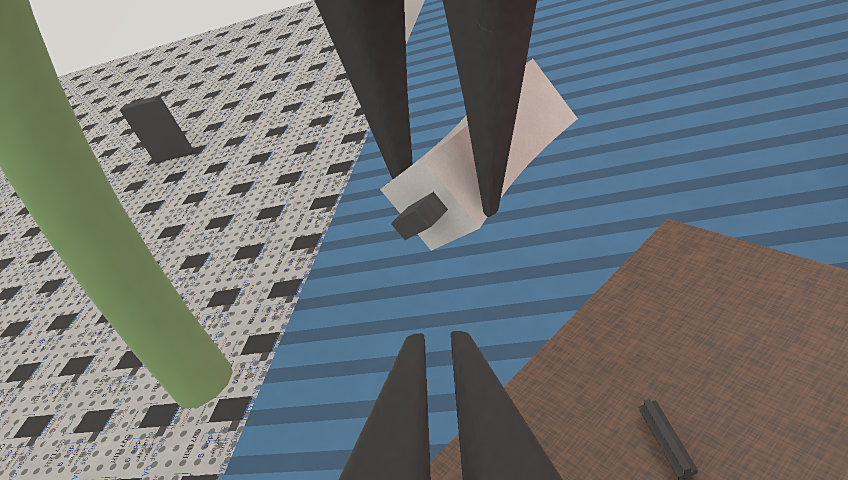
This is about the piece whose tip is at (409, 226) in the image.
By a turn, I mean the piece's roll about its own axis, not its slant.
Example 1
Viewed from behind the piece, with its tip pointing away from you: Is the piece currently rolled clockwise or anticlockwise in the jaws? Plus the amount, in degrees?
27.3° clockwise

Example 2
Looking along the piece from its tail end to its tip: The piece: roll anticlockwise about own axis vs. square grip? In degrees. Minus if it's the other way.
-27.3

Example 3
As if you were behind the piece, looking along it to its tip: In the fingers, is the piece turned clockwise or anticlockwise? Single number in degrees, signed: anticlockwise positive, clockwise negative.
-27.3

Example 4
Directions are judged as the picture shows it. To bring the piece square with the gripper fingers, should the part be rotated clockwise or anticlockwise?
clockwise
